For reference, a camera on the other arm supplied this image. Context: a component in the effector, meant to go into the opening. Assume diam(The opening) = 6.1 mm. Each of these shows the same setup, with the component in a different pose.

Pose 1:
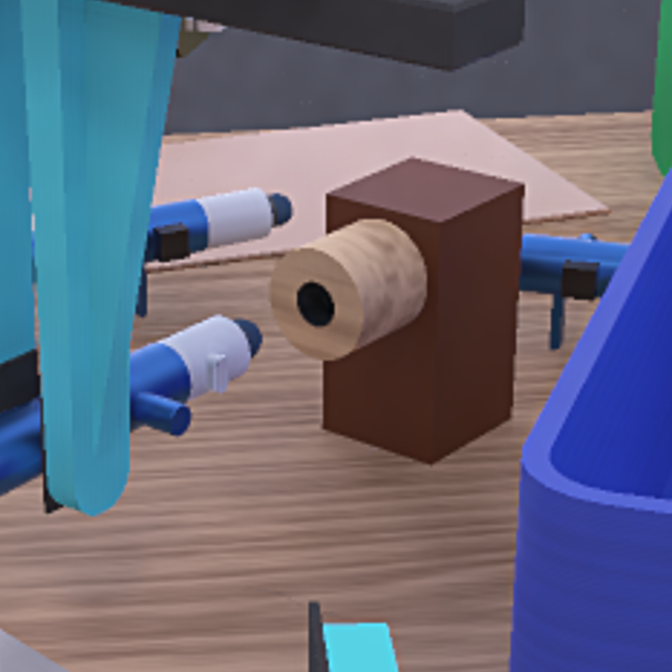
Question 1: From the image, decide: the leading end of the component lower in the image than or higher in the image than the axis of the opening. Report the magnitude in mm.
0 mm
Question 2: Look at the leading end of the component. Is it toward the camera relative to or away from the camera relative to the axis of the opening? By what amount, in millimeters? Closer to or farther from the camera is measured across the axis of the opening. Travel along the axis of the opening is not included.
0 mm
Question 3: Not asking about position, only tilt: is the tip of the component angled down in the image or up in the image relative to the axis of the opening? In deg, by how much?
0°
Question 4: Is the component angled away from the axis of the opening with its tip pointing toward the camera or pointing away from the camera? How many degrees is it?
0°

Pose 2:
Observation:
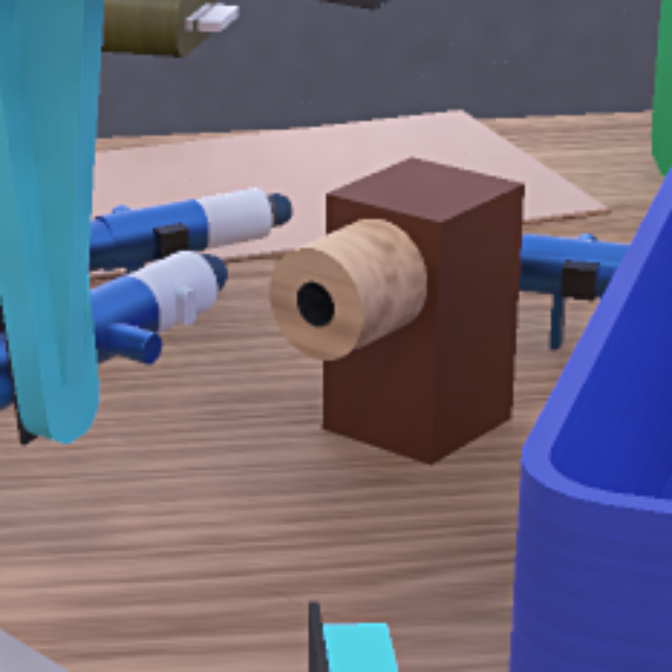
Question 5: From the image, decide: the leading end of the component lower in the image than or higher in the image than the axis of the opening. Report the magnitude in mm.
Higher, 9 mm
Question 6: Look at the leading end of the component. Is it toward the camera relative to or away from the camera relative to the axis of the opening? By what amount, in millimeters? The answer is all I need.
Away, 4 mm
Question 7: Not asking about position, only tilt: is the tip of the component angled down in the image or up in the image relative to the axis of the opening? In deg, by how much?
Up, 1°
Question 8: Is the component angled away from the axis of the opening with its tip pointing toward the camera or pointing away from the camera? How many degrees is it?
Away, 2°

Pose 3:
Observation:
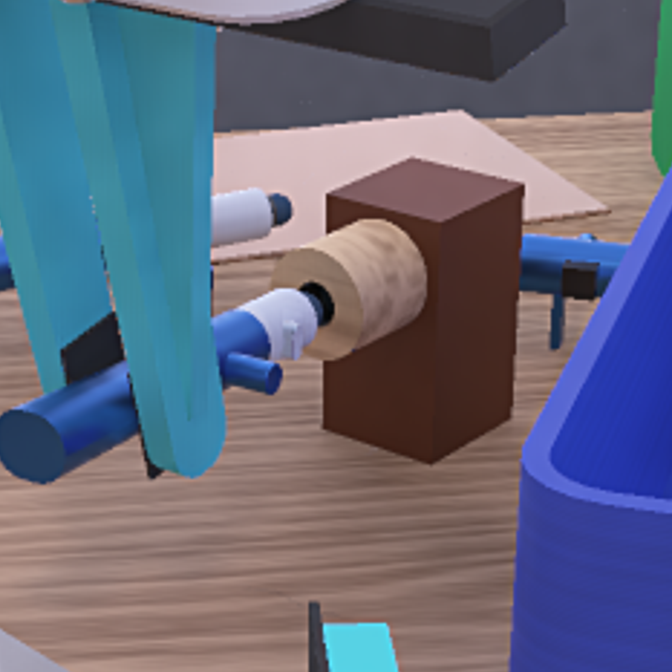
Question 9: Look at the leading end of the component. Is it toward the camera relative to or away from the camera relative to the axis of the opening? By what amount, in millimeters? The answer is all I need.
Toward, 2 mm
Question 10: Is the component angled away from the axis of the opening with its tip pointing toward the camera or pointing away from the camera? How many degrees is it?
Away, 8°

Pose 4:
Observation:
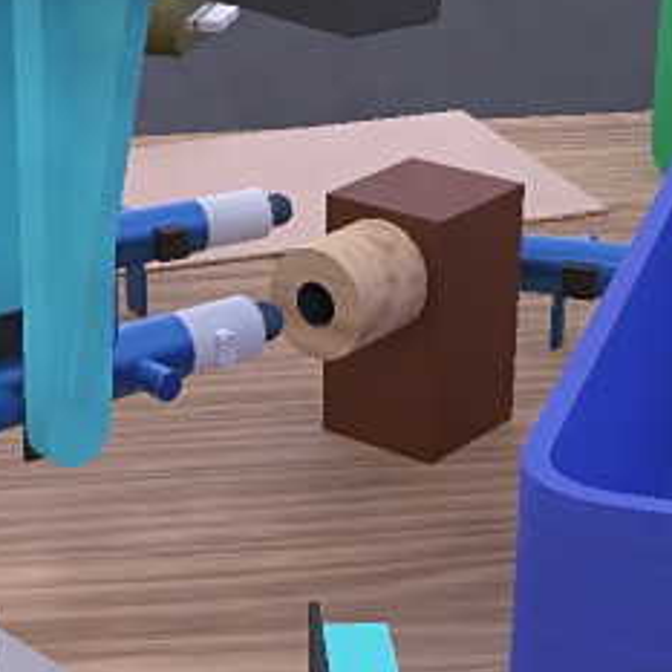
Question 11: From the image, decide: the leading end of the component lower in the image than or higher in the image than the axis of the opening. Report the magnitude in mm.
Higher, 1 mm
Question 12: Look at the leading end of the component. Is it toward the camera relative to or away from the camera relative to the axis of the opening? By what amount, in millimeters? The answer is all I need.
Away, 1 mm
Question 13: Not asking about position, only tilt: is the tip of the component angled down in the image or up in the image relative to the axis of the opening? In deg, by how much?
Down, 8°
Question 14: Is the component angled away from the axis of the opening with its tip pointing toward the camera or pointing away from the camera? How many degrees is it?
Toward, 8°

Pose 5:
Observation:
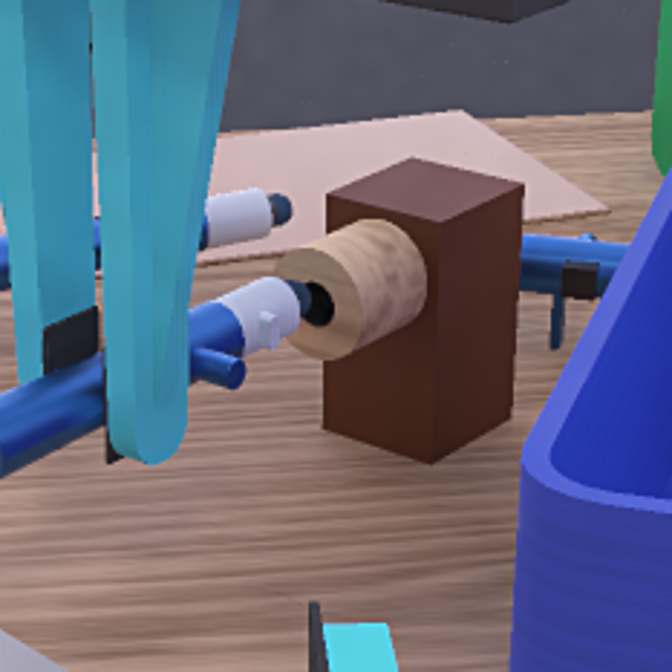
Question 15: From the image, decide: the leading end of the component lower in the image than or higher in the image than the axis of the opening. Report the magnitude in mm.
Higher, 2 mm
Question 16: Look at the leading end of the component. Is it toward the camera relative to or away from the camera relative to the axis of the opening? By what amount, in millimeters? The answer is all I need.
Away, 1 mm
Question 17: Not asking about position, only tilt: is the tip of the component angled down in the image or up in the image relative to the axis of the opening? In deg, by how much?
0°
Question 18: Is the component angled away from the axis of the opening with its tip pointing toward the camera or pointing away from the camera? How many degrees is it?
0°

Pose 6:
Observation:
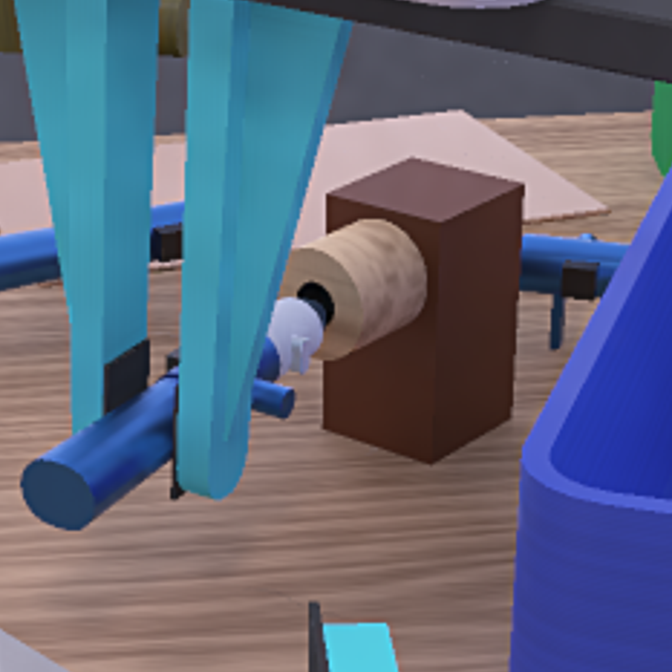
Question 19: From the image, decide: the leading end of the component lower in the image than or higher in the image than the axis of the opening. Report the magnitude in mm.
Lower, 1 mm
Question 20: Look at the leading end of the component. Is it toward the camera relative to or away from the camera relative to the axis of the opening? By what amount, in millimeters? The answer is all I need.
Away, 1 mm
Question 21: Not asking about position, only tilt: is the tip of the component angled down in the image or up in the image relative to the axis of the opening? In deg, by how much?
Up, 6°
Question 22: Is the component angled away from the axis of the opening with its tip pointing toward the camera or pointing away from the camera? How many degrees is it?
Away, 8°

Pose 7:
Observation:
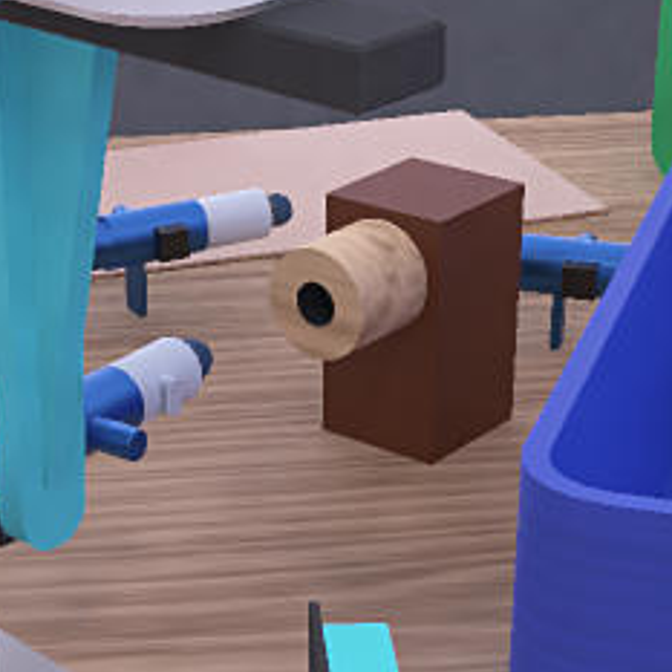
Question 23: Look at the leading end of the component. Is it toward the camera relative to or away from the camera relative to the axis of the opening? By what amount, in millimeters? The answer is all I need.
Away, 1 mm
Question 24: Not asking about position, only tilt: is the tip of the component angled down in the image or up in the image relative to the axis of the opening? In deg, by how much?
Up, 2°
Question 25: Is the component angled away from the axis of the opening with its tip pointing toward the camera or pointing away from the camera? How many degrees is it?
Away, 2°

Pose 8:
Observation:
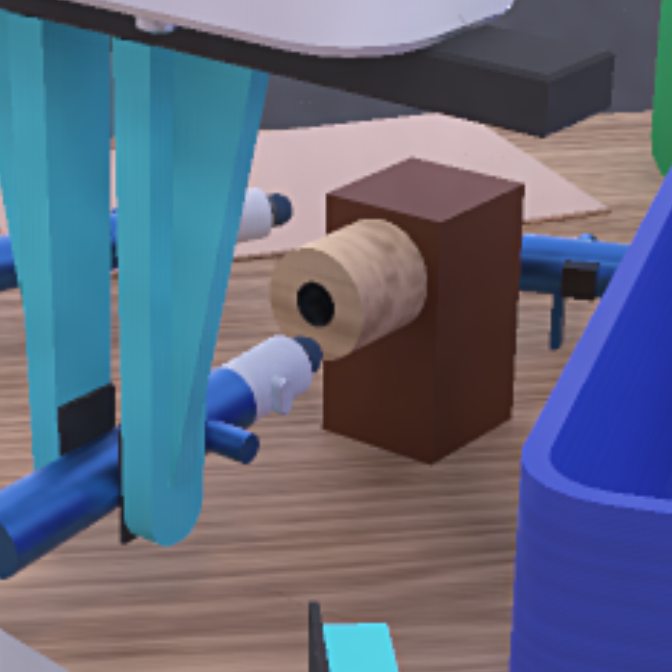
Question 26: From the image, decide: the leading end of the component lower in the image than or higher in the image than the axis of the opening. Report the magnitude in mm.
Lower, 5 mm
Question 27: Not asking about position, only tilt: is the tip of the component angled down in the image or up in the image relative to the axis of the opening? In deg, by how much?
Up, 3°
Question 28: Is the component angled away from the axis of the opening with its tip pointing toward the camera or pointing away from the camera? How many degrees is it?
Toward, 2°
